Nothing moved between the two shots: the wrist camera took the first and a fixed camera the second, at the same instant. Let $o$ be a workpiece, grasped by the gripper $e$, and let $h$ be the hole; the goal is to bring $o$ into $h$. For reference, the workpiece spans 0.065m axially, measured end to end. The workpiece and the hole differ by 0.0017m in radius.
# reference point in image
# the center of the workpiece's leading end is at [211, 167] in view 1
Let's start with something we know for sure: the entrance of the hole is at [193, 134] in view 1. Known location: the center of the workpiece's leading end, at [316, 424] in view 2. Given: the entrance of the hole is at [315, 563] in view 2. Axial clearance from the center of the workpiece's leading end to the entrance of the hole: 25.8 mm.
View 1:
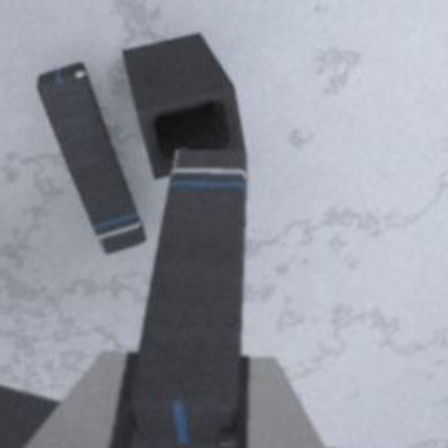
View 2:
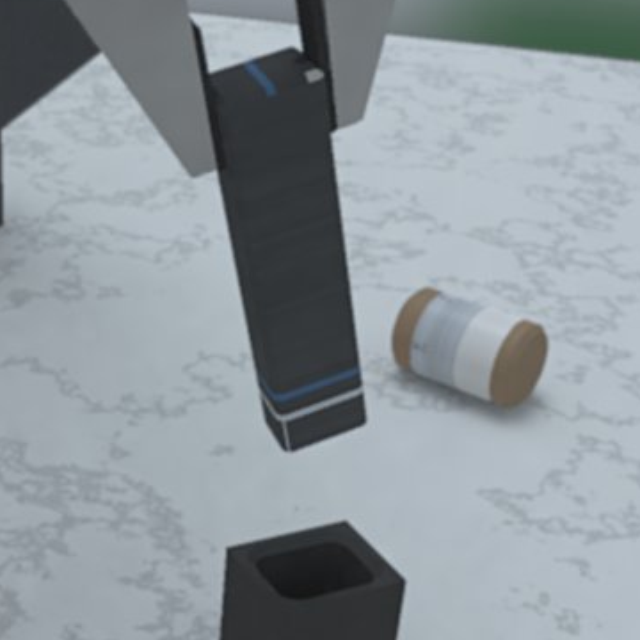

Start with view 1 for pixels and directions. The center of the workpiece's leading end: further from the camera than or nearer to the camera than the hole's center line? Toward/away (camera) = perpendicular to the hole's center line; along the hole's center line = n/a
Nearer
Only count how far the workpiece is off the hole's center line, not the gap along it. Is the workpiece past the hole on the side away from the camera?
No
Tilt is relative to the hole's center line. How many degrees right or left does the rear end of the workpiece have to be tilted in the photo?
17° right.
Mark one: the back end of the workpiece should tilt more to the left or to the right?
right
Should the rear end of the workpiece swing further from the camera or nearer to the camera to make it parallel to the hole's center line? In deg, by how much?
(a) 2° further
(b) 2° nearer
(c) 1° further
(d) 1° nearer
b
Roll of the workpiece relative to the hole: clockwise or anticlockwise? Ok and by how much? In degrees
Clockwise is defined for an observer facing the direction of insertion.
Clockwise, 7°
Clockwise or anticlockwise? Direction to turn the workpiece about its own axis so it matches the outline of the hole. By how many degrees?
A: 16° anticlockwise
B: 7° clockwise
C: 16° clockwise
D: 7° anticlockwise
D
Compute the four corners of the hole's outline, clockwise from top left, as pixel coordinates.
[151, 118], [225, 100], [234, 149], [163, 167]
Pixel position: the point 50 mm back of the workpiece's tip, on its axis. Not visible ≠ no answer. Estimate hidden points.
[191, 351]
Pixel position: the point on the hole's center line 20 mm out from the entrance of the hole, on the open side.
[210, 172]
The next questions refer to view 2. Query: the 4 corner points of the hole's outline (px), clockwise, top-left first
[249, 552], [340, 531], [382, 574], [288, 597]
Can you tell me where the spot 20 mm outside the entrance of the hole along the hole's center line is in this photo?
[326, 466]
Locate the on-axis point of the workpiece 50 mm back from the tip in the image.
[274, 165]
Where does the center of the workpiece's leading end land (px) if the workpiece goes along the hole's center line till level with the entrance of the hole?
[302, 550]
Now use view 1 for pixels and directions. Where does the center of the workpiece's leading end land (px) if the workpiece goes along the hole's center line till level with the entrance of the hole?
[189, 118]
